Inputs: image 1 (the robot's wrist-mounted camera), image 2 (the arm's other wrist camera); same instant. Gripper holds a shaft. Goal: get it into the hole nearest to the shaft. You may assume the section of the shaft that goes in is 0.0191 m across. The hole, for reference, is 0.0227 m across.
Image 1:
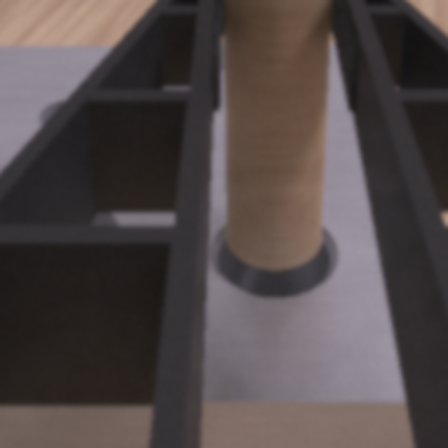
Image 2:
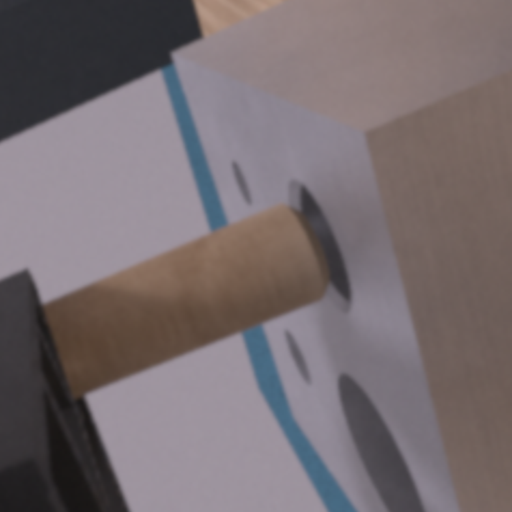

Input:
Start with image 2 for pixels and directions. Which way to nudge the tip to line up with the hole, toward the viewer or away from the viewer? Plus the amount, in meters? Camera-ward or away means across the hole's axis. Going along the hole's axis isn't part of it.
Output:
Toward, 0.001 m
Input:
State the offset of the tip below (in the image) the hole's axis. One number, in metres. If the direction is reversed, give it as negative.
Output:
0.000
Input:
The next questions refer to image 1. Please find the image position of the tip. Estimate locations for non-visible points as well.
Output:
[273, 243]
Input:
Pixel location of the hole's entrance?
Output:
[274, 251]
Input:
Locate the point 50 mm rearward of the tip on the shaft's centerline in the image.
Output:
[277, 23]
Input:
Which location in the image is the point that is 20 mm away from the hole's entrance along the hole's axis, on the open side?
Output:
[275, 169]
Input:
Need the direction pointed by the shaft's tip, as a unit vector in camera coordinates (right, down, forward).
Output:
[0.00, 0.90, 0.43]
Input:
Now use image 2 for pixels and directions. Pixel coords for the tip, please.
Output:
[310, 247]
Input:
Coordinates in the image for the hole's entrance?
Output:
[318, 246]
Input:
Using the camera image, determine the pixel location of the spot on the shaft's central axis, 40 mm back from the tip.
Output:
[104, 332]
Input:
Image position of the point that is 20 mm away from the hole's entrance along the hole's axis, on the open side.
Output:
[212, 289]
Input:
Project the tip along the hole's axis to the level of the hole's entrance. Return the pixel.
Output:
[316, 245]
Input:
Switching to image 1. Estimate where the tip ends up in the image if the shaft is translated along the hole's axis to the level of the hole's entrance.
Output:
[273, 247]
